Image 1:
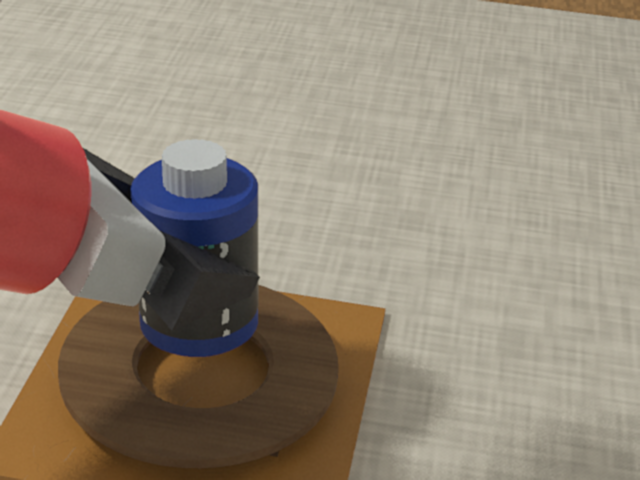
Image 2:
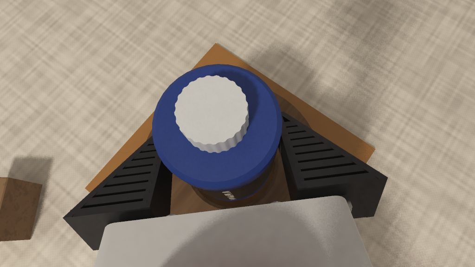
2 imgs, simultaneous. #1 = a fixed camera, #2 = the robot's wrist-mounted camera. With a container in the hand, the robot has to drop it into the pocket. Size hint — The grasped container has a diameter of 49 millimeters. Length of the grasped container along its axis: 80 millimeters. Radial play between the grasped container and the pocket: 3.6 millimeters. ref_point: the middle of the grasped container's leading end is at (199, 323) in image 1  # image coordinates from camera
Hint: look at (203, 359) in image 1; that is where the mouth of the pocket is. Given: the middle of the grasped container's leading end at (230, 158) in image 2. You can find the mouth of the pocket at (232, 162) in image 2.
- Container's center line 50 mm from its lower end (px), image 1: (196, 221)
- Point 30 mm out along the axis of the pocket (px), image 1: (203, 304)
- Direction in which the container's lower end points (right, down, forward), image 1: [-0.03, 0.84, 0.55]
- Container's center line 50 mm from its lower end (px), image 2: (221, 134)
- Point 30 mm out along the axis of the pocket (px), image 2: (230, 151)
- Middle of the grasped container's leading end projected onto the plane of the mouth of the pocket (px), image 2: (232, 165)
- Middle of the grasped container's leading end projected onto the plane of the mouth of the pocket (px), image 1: (199, 360)
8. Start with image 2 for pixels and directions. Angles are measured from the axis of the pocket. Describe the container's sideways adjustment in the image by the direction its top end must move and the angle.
Right, 2°
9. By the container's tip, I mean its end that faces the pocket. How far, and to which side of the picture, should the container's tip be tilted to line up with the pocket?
2° to the left
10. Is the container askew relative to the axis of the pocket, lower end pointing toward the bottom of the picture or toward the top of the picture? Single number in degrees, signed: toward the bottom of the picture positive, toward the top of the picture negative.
-1
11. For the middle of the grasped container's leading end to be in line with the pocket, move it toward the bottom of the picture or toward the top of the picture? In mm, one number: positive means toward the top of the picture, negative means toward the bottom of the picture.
1.8
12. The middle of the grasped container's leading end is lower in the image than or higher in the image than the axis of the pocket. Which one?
Lower
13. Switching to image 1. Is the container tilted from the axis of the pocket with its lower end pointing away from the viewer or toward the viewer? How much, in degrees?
Toward, 2 deg
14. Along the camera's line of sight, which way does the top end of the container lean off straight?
Away from the camera
